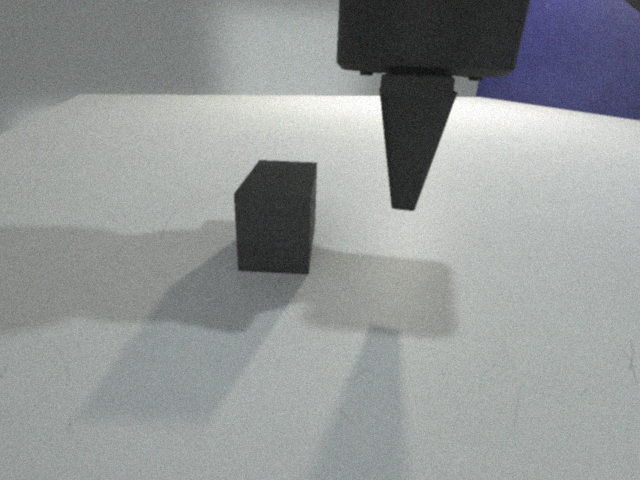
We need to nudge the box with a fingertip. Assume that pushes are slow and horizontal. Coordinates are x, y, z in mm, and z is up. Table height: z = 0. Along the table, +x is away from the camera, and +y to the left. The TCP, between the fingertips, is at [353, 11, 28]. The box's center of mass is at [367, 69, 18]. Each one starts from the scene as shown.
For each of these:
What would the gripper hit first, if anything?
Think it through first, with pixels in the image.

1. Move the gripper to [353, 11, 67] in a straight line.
Path of the gripper's tip: [403, 206] to [415, 117]
Height above the table: 28 mm to 67 mm
Nothing is in the way.
Answer: Nothing

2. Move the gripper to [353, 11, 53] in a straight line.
Path of the gripper's tip: [403, 206] to [410, 151]
Height above the table: 28 mm to 53 mm
Nothing is in the way.
Answer: Nothing

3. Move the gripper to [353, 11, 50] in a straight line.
Path of the gripper's tip: [403, 206] to [409, 159]
Height above the table: 28 mm to 50 mm
Nothing is in the way.
Answer: Nothing
